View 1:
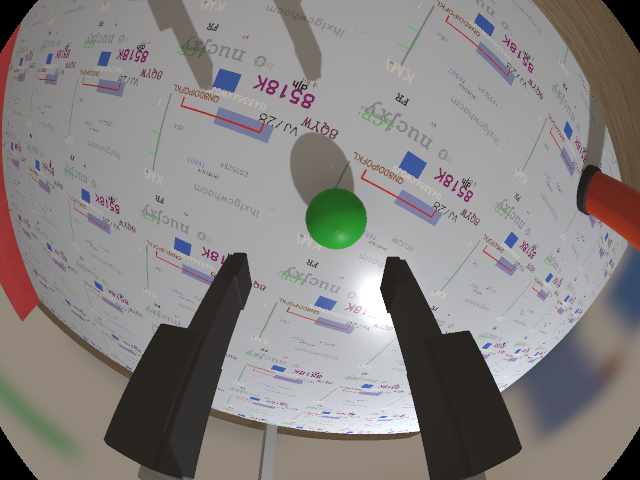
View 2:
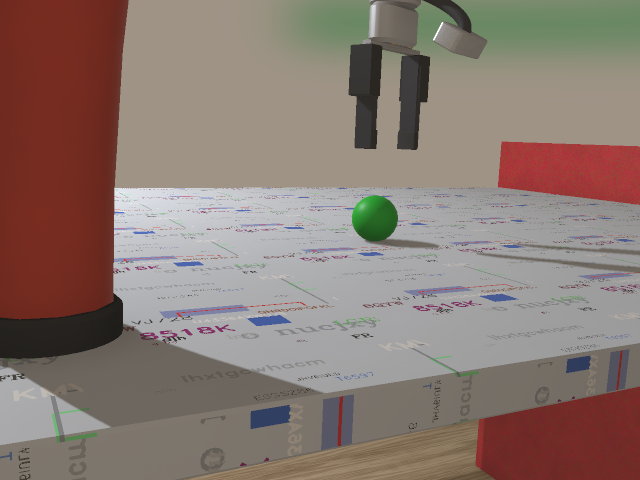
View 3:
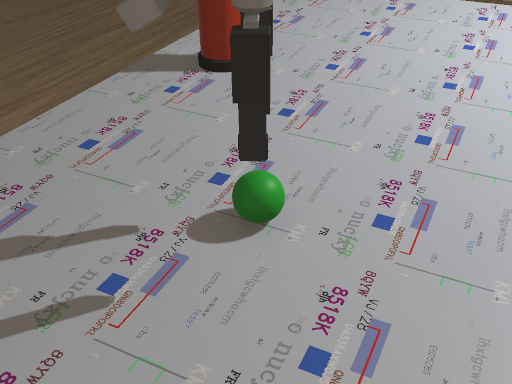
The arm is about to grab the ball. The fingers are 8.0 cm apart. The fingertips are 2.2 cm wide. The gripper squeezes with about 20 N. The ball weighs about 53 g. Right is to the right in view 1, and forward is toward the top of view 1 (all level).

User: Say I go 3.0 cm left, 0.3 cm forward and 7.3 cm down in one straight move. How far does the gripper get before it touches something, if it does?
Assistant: About 6.1 cm
